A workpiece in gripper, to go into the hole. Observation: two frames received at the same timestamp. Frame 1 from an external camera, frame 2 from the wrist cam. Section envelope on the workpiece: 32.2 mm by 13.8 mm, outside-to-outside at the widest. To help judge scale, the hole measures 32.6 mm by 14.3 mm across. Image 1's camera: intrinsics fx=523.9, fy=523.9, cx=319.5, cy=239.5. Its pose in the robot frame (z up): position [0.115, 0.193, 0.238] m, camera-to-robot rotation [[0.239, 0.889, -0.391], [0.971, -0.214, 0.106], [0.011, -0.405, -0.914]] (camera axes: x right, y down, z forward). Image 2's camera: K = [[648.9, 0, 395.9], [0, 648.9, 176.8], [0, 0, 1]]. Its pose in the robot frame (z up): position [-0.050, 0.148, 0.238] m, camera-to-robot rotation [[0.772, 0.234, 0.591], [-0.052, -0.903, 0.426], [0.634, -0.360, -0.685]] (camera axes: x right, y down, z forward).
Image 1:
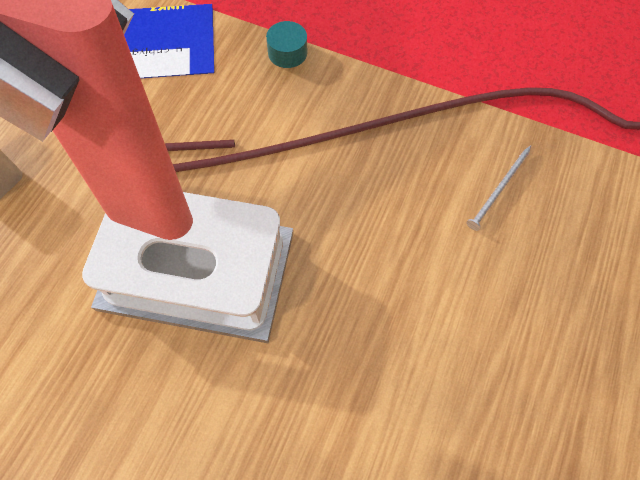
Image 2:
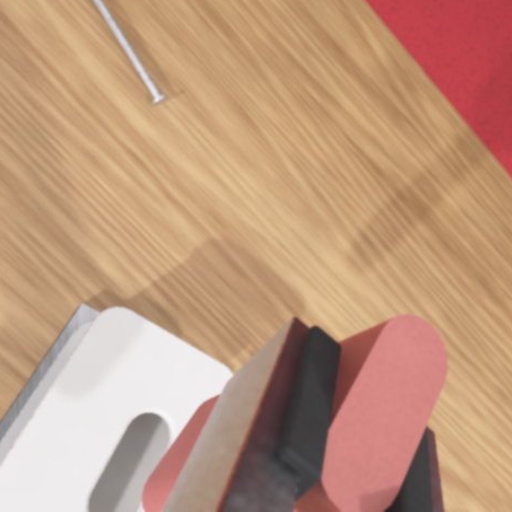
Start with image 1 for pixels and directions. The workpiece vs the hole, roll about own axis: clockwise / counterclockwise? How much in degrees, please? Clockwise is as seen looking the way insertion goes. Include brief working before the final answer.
Across its tip, its midline runs from [139, 230] to [158, 199]
Matched to the hole, that would run from [142, 231] to [155, 198]
So it's rolled about 10° clockwise
Final answer: Clockwise, 10°
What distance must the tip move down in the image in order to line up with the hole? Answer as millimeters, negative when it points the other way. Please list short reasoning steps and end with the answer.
Tip at [149, 214], hole at [177, 259]
Gap along the axis ≈ 42.3 mm
Pushed straight in, it lands at [177, 259]
Its miss has a component of 0.4 px down in the image
Scale that way ≈ 2.21 px/mm
Offset = 0.4 / 2.21 = 0.2 mm
Final answer: -0.2
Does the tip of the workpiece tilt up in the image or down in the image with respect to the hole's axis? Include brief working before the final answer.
Tip at [149, 214]
50 mm back along its center line: [98, 115]
If it were straight, that would be at [94, 128]
The difference has a component of 14.0 px up in the image
At about 3.19 px/mm, that's 14.0 / 3.19 = 4.4 mm
Its back end leans asin(4.4 / 50) = 5° that way, so its tip points down in the image
Final answer: Down
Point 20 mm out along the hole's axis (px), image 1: [165, 239]
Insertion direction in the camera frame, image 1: [-0.01, 0.41, 0.91]
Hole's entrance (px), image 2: [133, 467]
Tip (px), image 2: [196, 458]
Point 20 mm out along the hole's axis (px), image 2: [160, 463]
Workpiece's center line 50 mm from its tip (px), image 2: [286, 434]
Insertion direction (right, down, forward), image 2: [-0.63, 0.36, 0.68]
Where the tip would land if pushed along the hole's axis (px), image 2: [134, 467]
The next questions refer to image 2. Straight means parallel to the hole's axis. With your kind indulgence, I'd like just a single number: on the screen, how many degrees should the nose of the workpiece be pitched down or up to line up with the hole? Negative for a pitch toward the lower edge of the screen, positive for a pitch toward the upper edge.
+2°
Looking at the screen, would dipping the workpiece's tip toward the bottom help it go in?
No
